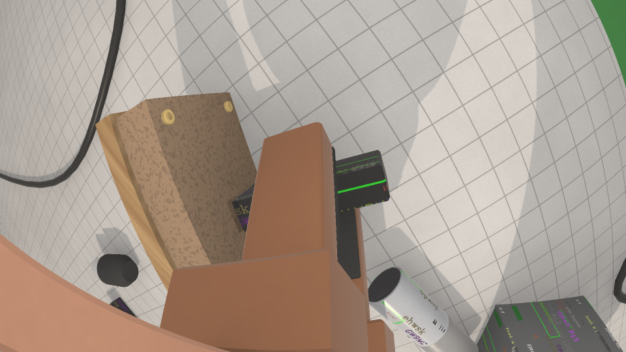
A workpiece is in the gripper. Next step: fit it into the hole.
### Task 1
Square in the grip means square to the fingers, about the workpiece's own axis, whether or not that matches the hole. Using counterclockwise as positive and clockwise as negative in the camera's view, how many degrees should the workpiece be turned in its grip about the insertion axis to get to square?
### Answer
+32°
